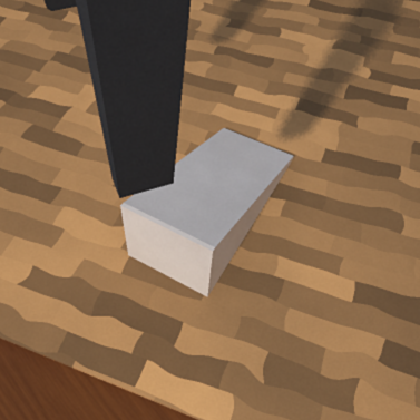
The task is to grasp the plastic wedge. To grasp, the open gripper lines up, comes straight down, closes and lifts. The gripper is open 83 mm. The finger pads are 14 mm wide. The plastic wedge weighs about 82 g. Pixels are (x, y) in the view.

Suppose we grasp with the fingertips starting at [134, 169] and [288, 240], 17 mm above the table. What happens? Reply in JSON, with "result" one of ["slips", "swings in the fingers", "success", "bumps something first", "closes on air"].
{"result": "success"}
